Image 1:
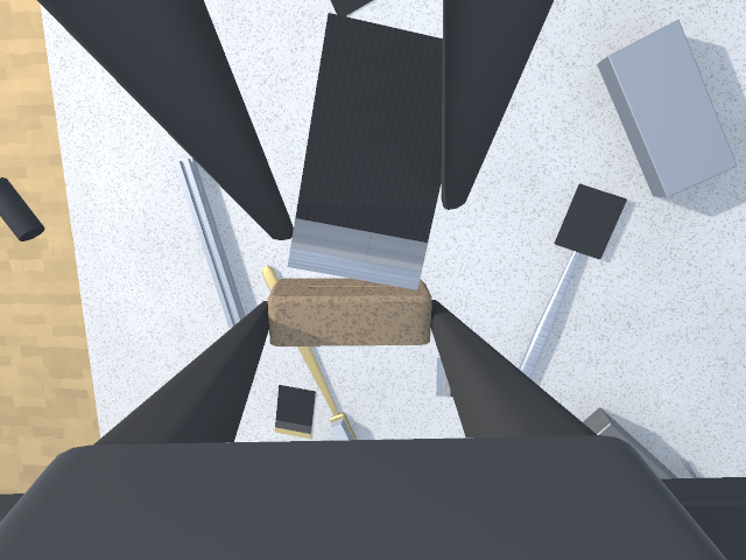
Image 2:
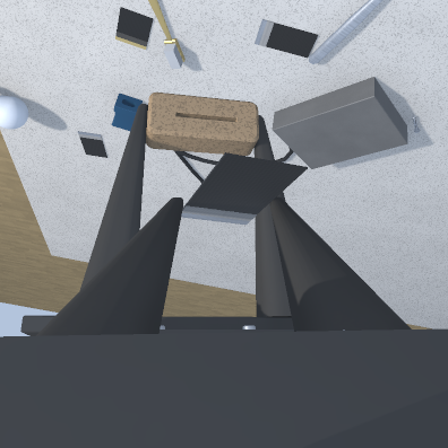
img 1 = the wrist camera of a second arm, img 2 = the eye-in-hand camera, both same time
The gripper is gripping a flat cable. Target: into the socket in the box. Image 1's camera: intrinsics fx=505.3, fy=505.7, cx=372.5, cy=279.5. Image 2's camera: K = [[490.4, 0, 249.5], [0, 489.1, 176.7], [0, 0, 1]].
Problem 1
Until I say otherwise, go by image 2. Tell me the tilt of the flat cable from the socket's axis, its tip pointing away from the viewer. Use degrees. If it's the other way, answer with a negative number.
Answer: -7
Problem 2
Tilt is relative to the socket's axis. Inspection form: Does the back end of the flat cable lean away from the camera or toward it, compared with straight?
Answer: The back end leans 7° away from the camera.
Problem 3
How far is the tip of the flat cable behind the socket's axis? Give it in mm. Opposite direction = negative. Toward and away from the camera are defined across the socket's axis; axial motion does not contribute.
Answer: -54.3
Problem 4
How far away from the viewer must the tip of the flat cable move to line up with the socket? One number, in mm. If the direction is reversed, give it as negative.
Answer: +54.3
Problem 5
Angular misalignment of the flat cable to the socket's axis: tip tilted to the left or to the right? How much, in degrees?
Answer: left, 9°
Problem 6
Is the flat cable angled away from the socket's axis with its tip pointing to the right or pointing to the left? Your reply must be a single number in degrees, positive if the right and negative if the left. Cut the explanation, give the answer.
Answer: -9
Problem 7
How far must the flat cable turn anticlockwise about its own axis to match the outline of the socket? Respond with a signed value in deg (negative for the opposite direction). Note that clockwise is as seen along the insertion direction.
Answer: 0
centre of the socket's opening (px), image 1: (353, 287)
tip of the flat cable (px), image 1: (353, 278)
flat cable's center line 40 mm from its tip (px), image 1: (392, 73)
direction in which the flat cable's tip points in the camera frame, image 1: [-0.19, 0.96, 0.23]
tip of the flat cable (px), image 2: (212, 219)
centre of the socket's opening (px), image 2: (206, 116)
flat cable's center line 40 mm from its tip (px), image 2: (257, 172)
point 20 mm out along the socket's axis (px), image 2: (213, 92)
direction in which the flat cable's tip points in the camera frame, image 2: [-0.40, 0.44, 0.81]
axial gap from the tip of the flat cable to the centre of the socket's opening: 20.5 mm
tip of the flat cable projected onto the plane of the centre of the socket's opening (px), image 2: (205, 235)
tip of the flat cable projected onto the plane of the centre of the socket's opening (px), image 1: (353, 368)
